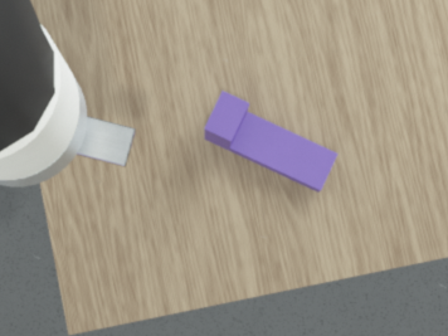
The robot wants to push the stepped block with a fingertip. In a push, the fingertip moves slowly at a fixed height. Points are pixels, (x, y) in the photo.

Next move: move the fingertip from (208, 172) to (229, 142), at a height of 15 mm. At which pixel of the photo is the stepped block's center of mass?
(256, 137)

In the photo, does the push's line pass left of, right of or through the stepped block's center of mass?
Left of it

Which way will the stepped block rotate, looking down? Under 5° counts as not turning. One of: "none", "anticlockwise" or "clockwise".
clockwise
